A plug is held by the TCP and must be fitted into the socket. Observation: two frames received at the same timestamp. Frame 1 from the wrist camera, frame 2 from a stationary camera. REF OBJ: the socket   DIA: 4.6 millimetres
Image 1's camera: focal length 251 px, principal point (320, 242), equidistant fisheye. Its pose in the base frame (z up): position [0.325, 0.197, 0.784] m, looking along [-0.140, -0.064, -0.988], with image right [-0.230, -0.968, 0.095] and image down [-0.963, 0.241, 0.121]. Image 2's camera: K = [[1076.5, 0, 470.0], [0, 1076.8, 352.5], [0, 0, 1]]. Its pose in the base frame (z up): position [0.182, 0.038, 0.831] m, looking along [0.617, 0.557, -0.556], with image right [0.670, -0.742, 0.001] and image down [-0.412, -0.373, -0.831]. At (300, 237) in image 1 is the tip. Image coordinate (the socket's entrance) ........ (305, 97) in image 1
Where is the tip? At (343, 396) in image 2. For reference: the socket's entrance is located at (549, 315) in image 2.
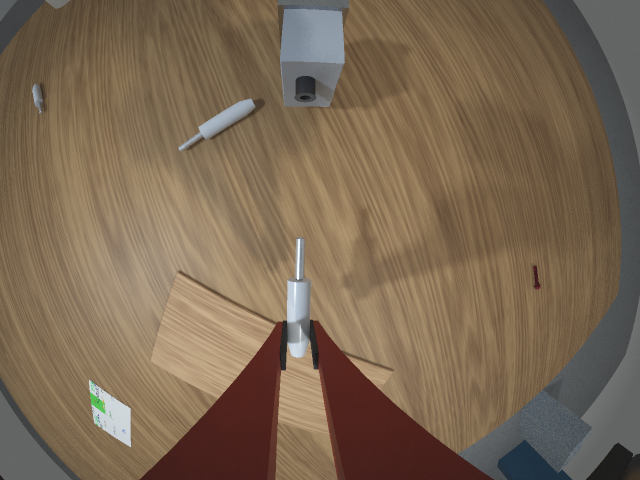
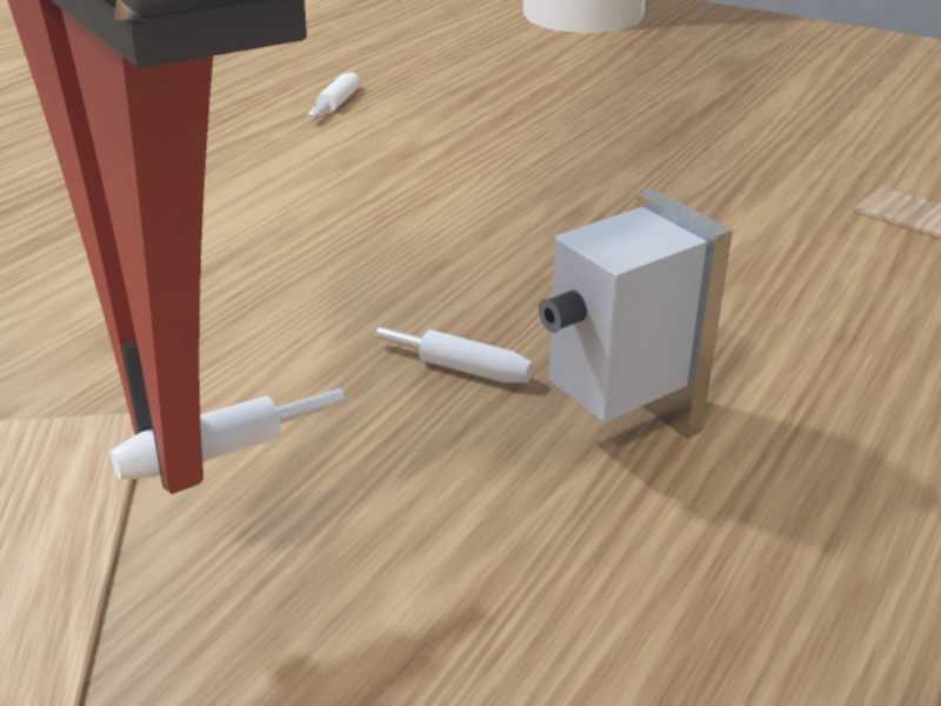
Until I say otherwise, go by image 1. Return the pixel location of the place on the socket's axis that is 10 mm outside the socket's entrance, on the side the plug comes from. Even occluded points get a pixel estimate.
(305, 118)

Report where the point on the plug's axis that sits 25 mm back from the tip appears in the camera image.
(299, 295)

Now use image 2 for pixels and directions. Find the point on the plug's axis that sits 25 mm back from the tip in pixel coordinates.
(243, 426)

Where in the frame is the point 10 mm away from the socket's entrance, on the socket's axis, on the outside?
(518, 327)

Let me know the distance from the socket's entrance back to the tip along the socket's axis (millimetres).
60.5

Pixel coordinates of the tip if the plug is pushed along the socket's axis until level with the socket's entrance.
(545, 319)

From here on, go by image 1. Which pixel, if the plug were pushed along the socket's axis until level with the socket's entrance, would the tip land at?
(301, 99)

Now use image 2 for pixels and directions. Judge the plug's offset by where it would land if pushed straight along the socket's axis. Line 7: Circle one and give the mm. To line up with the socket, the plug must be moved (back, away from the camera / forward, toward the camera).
Forward, toward the camera, 2.4 mm

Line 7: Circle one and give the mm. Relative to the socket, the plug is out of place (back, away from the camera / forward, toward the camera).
Back, away from the camera, 2.4 mm

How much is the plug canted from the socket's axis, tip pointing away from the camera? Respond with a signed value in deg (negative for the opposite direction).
-0.4

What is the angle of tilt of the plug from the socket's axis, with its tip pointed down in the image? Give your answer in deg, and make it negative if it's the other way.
3.8

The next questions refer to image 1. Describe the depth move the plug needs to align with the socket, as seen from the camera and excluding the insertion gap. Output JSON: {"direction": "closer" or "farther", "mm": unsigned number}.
{"direction": "closer", "mm": 1.7}

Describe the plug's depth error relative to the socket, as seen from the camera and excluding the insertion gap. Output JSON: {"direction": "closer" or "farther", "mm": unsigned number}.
{"direction": "farther", "mm": 1.7}
